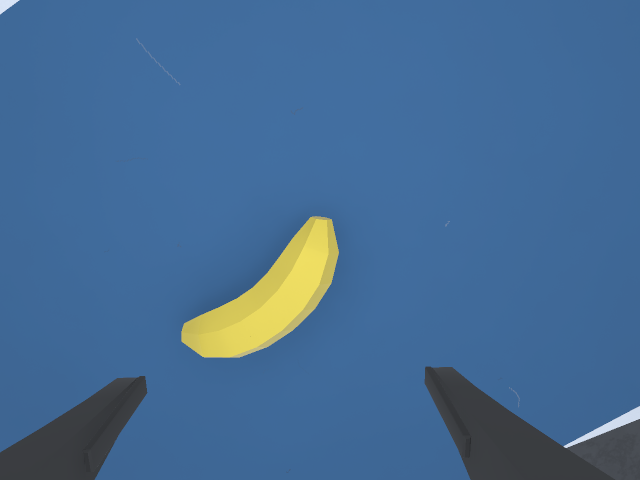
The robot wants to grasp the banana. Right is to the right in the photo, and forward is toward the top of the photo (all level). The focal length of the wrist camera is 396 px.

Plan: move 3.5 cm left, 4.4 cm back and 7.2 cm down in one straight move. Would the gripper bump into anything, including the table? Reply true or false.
false

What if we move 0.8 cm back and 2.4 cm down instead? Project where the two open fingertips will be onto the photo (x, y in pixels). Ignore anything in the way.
(177, 364) and (403, 356)

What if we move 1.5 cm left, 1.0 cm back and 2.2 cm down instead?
(129, 374) and (359, 367)
